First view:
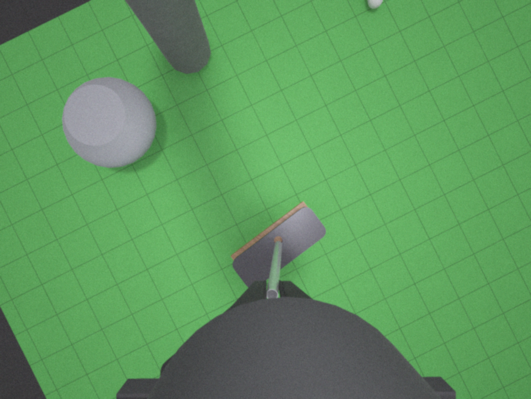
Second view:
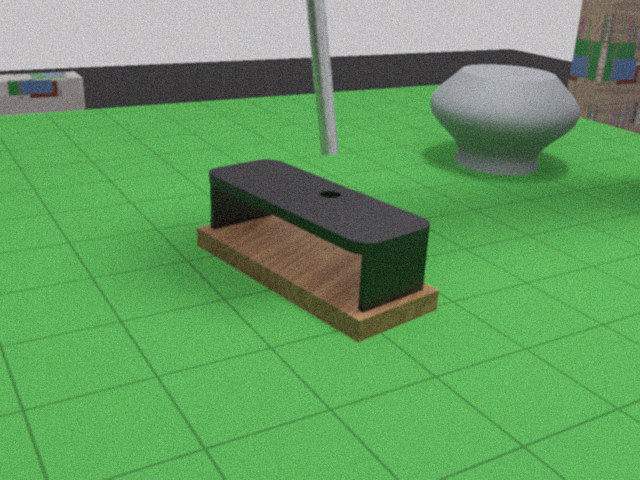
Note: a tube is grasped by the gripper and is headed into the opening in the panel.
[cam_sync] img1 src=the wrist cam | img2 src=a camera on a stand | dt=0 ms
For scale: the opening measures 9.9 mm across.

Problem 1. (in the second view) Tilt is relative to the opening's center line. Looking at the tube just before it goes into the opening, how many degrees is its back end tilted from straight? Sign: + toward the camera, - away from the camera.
-5°

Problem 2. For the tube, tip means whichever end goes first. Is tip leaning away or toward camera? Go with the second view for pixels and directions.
toward

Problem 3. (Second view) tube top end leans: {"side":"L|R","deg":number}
{"side":"L","deg":8}

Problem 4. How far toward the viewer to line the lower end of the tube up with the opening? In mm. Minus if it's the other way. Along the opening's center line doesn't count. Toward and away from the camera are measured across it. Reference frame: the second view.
+1

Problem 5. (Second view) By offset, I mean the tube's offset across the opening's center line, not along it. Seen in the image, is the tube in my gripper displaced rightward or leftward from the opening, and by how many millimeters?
Leftward, 1 mm

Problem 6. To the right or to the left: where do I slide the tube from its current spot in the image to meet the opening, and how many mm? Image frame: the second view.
To the right, 1 mm
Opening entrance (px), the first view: [278, 240]
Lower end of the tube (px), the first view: [278, 244]
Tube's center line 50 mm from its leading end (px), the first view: [276, 263]
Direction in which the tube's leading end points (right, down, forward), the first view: [0.10, -0.13, 0.99]
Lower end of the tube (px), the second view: [329, 153]
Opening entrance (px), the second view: [330, 194]
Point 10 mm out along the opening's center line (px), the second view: [331, 173]
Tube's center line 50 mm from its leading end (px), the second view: [318, 35]
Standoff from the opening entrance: 19 mm
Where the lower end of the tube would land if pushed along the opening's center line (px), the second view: [327, 193]
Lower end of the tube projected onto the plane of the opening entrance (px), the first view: [277, 241]

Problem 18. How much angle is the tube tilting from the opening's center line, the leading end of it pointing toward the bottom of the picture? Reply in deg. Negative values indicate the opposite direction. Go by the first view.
-8

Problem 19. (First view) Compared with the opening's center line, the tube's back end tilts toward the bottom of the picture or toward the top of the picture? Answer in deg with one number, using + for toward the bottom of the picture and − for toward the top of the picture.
+8
